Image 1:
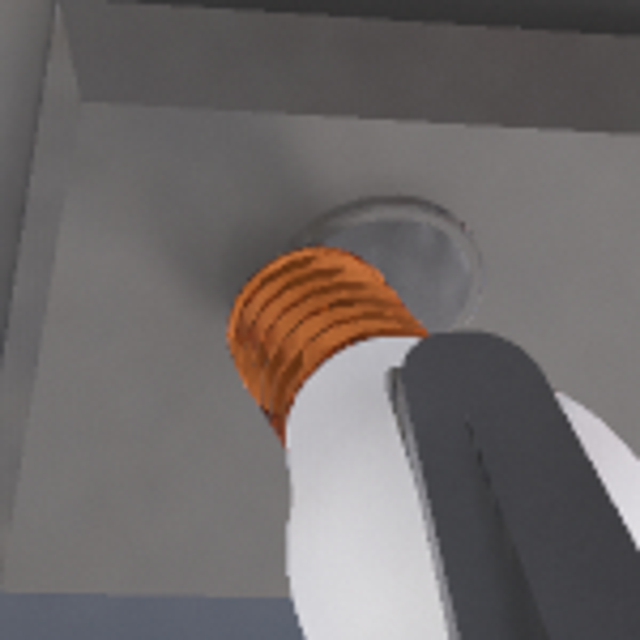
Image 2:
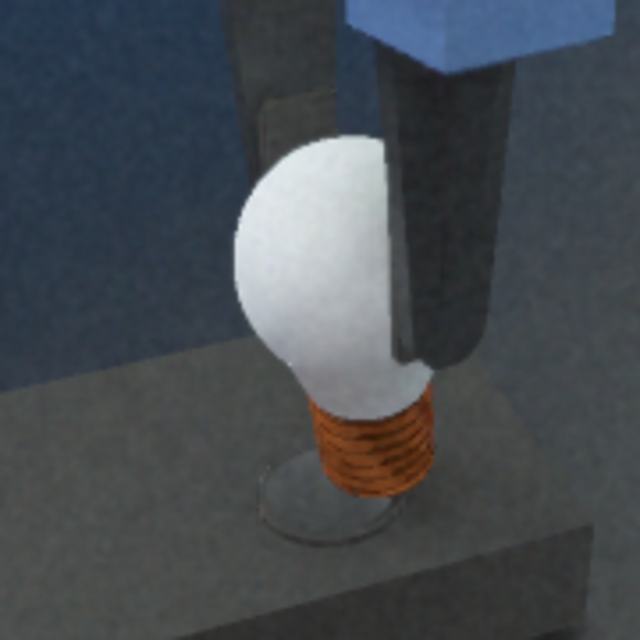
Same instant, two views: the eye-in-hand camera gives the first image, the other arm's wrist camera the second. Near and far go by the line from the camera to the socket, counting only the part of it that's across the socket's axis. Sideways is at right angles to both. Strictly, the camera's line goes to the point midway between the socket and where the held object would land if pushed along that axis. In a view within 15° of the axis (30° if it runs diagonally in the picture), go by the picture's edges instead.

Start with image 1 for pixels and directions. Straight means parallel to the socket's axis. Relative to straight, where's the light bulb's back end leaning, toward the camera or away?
It's leaning toward the camera.
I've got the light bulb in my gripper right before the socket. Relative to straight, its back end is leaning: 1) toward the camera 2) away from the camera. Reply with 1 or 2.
1
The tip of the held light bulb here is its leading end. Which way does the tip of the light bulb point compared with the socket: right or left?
Left
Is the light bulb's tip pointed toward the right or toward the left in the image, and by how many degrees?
Toward the left, 9.6°
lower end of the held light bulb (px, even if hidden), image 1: (305, 318)
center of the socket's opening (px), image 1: (379, 294)
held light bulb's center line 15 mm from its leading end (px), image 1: (368, 407)
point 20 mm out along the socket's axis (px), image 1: (444, 442)
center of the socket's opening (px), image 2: (330, 488)
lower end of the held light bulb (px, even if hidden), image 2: (378, 456)
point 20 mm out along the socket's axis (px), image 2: (319, 371)
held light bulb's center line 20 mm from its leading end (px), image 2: (365, 355)
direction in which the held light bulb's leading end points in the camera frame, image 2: [0.08, 0.54, 0.84]
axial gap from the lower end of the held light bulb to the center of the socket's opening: 2 mm
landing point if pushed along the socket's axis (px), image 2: (379, 469)
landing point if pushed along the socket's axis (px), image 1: (299, 302)
